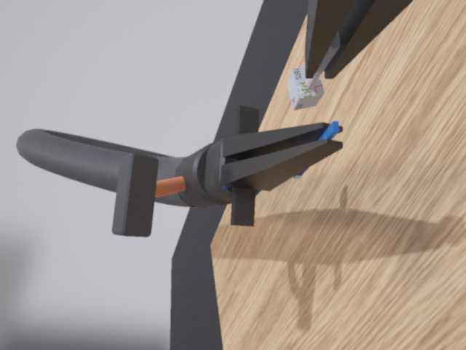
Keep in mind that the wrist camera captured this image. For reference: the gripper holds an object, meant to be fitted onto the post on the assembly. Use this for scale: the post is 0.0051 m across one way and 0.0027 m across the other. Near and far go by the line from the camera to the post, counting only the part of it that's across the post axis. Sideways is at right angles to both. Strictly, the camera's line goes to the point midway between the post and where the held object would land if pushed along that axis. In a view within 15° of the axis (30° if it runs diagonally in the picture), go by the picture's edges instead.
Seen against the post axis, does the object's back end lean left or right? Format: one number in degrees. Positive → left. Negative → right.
-2

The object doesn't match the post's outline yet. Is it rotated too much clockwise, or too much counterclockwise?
It's rotated too much counterclockwise.

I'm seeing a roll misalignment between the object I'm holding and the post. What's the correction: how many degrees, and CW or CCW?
14° CW

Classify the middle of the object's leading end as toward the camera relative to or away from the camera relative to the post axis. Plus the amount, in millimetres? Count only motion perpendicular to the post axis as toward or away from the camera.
3.8 mm away

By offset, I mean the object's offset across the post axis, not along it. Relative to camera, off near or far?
Far

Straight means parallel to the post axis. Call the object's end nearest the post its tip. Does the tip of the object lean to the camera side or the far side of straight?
It leans to the far side, by 3°.

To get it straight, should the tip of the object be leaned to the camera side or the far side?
Lean it 3° to the camera side.

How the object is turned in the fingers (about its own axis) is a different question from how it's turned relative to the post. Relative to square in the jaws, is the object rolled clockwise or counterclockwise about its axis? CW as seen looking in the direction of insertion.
Counterclockwise
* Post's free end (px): [335, 126]
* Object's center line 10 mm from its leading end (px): [306, 86]
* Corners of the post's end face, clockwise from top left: [332, 121], [338, 121], [339, 131], [333, 131]
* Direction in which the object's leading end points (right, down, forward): [0.01, 0.16, 0.99]
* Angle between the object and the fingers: 5°
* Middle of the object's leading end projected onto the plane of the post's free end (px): [300, 97]
